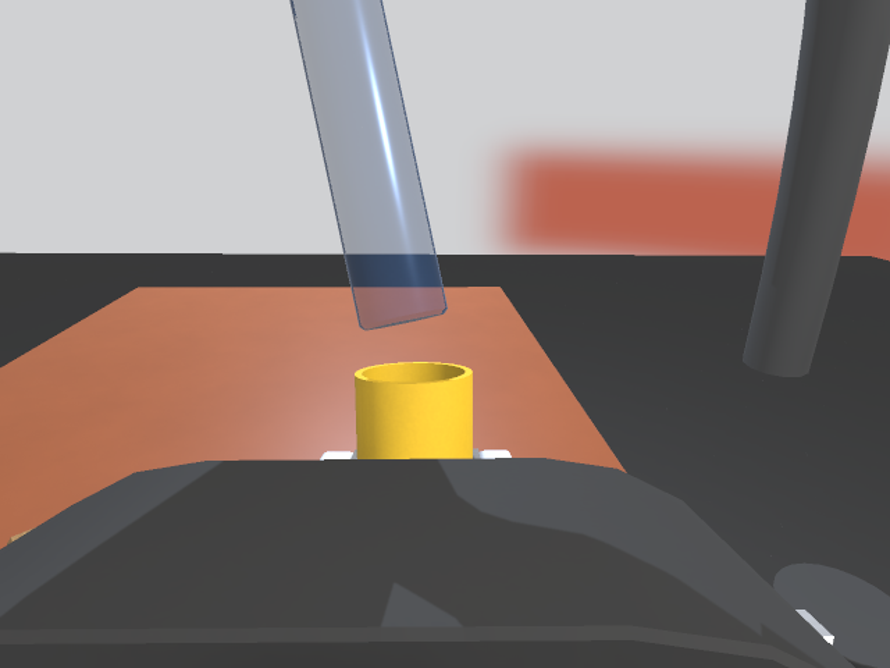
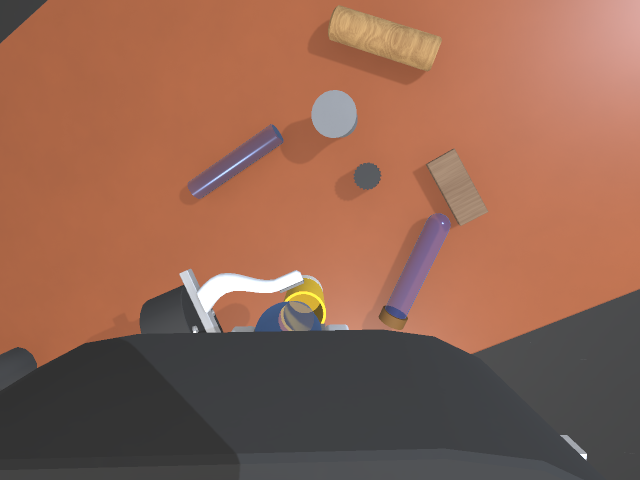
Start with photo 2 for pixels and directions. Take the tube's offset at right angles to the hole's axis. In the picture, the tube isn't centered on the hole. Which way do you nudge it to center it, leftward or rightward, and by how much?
Rightward, 4 mm

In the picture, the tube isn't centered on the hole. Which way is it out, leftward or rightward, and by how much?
Leftward, 4 mm

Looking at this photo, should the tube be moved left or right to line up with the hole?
It should be moved right.

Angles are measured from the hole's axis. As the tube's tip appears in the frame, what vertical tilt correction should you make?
Tip tilted up

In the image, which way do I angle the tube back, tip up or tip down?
Tip up
